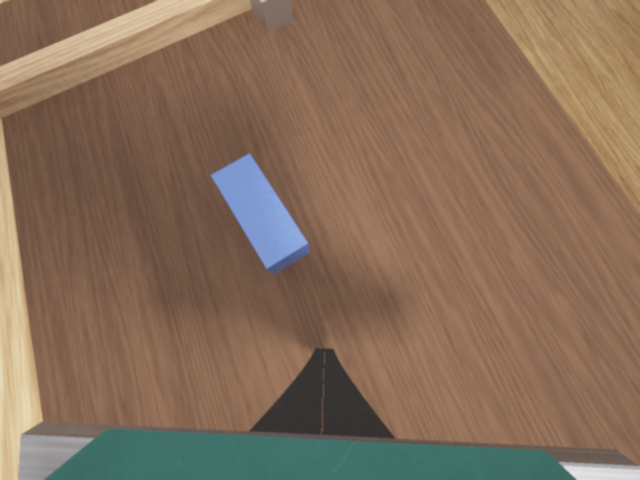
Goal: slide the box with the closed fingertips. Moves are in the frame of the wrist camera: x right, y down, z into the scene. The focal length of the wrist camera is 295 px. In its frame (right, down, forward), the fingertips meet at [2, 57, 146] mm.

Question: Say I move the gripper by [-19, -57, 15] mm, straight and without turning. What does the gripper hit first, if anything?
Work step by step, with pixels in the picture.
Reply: Path of the gripper's tip: [324, 355] to [289, 240]
Height above the table: 11 mm to 11 mm
After 47 mm, a finger hits the box at [288, 258].
Answer: The box
